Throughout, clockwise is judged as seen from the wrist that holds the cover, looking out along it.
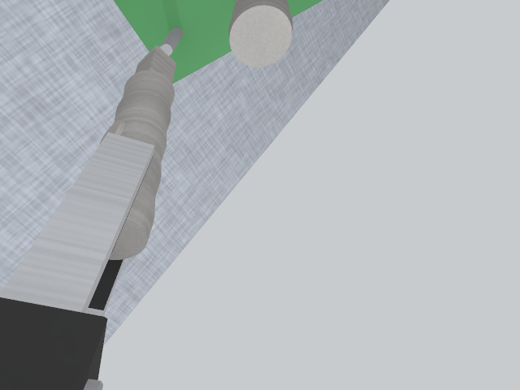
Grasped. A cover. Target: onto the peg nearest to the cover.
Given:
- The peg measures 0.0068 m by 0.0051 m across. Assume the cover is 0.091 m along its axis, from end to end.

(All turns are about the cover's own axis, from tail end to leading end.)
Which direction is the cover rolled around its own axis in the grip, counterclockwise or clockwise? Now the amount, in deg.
clockwise, 30 deg
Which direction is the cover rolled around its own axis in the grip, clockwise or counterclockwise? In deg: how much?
clockwise, 30 deg
